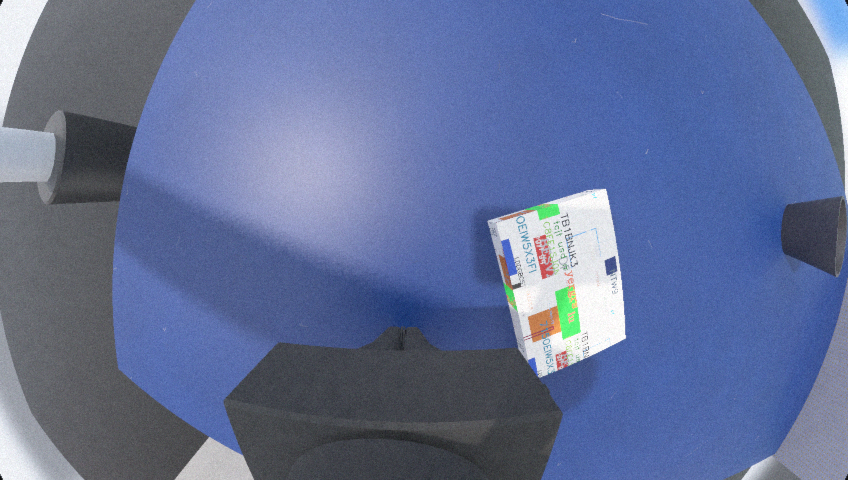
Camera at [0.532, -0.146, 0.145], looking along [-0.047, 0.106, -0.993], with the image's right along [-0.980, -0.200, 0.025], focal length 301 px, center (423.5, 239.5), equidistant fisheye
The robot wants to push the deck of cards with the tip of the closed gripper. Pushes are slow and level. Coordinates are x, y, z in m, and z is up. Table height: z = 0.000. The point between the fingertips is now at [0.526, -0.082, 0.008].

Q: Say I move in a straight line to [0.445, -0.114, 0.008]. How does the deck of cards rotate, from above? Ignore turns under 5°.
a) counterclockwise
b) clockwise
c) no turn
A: a

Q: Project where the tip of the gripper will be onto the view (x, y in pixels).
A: [567, 303]

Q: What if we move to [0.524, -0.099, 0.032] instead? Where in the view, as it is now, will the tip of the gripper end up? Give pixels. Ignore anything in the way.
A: [411, 326]
